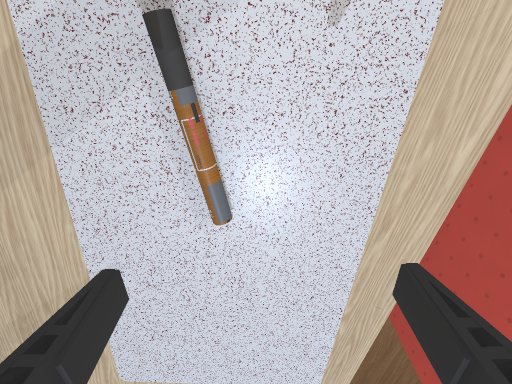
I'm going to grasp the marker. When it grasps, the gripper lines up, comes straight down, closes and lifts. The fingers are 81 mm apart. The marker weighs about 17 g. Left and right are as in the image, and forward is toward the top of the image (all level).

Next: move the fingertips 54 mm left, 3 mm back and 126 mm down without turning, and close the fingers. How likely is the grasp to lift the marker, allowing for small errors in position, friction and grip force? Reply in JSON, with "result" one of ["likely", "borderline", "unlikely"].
{"result": "likely"}

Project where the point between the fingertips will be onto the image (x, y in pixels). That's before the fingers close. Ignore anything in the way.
(180, 151)

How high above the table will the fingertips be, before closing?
3 mm

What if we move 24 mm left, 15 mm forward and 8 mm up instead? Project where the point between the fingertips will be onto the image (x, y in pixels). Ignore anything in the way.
(162, 261)

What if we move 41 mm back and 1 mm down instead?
(259, 360)

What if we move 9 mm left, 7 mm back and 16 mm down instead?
(233, 263)

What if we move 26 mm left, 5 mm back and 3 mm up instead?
(172, 301)

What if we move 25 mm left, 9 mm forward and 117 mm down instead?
(220, 137)

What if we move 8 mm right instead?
(286, 281)
